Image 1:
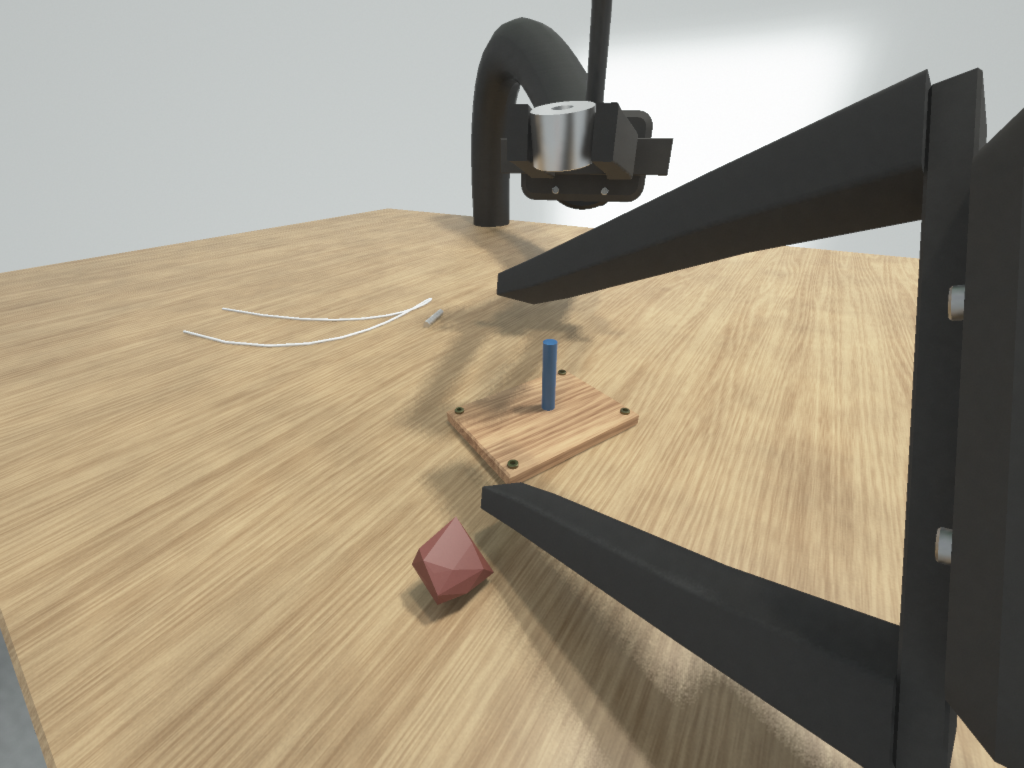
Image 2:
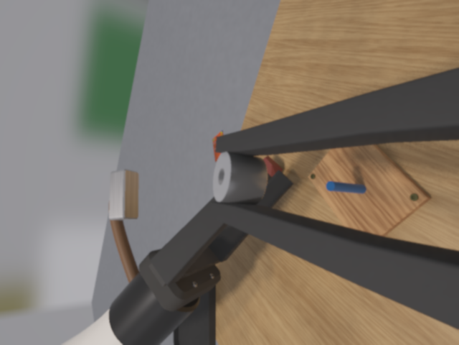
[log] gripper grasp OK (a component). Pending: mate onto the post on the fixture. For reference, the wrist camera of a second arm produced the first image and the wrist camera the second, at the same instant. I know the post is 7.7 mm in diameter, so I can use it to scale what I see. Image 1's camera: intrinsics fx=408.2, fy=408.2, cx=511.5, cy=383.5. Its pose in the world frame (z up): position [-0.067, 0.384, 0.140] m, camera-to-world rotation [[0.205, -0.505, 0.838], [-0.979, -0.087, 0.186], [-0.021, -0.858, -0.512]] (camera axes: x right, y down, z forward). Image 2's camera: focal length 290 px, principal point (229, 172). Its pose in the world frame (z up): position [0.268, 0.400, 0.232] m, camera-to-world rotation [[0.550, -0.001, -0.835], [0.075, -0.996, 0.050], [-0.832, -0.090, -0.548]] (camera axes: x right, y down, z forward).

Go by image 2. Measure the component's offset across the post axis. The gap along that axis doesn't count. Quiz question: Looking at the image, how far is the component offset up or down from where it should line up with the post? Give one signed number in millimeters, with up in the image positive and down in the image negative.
-1.5 mm
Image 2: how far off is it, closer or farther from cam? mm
closer, 13.6 mm
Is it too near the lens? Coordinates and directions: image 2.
Yes
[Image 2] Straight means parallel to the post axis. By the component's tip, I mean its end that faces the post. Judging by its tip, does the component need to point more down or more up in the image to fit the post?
up
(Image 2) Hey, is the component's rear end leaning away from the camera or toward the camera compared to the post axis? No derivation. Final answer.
away
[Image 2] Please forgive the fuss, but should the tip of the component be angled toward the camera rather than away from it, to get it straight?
No
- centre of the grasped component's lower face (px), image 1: (563, 162)
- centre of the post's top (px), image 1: (550, 341)
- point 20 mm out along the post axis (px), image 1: (551, 305)
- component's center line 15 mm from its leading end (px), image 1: (562, 123)
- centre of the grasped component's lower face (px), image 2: (255, 181)
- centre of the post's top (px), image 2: (330, 186)
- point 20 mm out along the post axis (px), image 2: (312, 184)
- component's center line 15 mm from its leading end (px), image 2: (231, 177)
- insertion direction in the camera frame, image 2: [0.83, 0.09, 0.55]
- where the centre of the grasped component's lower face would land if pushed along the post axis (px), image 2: (345, 189)
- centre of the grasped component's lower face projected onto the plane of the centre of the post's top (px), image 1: (556, 331)
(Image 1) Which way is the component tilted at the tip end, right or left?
Right
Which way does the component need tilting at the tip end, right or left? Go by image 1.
Left
